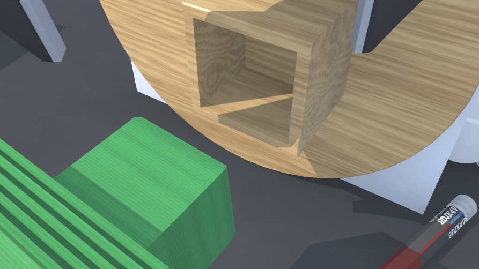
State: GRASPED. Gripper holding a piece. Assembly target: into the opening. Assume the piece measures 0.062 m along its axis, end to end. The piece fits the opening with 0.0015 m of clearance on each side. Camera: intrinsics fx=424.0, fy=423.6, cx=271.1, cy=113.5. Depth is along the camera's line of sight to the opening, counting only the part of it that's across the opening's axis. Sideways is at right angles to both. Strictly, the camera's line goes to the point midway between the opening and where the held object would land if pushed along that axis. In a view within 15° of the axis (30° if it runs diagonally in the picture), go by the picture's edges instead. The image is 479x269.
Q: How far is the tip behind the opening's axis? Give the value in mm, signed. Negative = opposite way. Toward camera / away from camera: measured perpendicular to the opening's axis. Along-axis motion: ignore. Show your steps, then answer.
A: Tip at (190, 175), opening at (242, 83)
Gap along the axis ≈ 26.4 mm
Pushed straight in, it lands at (245, 118)
Its miss has a component of 22.5 px away from the viewer
Scale that way ≈ 2.28 px/mm
Offset = 22.5 / 2.28 = 9.9 mm
Answer: 9.9
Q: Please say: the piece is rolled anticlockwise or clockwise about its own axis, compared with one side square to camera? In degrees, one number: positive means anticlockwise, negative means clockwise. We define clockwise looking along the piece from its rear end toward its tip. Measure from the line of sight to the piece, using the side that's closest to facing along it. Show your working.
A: Across its tip, its midline runs from (152, 152) to (231, 201)
Square to the camera, that would run from (153, 137) to (226, 213)
So it's rolled about 33° anticlockwise
Answer: 33
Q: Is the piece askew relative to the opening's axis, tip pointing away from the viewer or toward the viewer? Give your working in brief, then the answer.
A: If it were straight, the piece would be seen about 61° from end-on
It's seen about 68° from end-on
Its rear end leans 68 - 61 = 7° away from the viewer, so its tip points toward the viewer
Answer: toward
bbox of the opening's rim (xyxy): [192, 17, 297, 144]
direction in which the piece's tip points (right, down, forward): [0.58, -0.57, 0.58]
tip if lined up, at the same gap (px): (182, 139)
